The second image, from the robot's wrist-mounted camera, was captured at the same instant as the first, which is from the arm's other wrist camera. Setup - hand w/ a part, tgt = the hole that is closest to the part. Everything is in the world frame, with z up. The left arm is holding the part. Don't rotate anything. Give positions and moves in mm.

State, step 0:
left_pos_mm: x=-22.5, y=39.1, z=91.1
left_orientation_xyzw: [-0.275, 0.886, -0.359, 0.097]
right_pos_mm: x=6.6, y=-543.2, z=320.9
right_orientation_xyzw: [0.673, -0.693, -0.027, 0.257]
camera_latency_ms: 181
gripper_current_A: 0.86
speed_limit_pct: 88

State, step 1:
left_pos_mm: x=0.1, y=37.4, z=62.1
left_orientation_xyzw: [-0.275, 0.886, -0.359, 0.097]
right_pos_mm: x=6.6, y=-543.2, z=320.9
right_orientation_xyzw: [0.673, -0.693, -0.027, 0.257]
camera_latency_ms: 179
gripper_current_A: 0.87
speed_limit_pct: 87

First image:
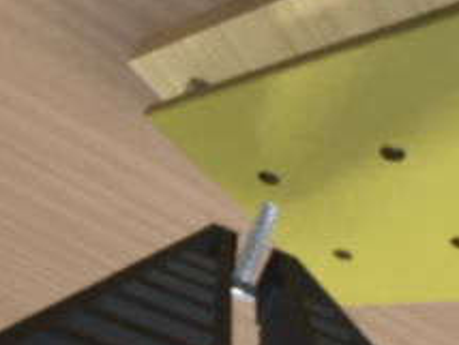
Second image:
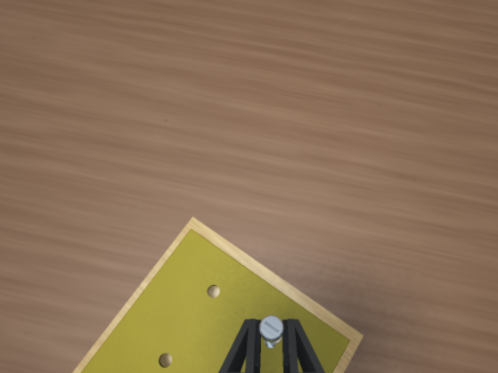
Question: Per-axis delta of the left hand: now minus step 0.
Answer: x=22.6, y=-1.7, z=-29.0
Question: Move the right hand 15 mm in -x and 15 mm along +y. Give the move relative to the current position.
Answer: x=-15.0, y=15.0, z=0.0
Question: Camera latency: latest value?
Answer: 179 ms
